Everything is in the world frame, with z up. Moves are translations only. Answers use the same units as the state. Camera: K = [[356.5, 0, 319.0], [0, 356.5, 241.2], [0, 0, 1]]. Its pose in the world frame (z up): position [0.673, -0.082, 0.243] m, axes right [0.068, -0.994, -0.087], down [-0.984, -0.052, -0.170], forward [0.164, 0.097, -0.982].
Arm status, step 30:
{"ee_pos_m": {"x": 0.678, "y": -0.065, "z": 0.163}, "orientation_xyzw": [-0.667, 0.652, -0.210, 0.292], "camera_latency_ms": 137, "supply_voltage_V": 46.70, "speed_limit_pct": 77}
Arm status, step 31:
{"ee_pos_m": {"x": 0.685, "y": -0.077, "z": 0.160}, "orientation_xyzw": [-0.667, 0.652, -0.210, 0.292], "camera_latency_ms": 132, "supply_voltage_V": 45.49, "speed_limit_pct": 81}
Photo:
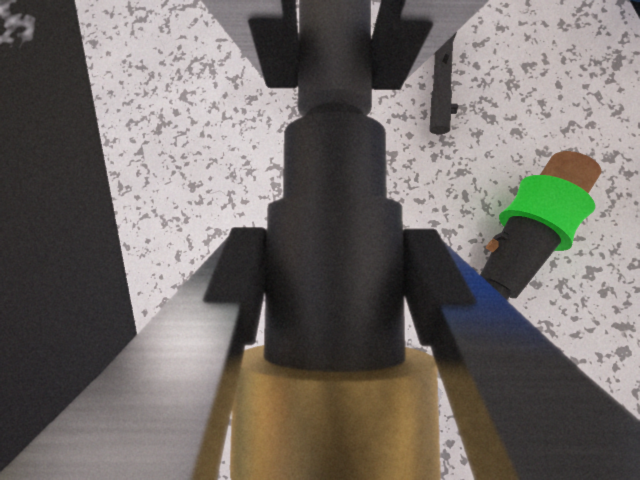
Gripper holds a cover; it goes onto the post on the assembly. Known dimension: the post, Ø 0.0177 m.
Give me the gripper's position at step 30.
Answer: {"x": 0.678, "y": -0.065, "z": 0.163}

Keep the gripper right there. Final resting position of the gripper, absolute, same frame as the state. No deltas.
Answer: {"x": 0.685, "y": -0.077, "z": 0.160}
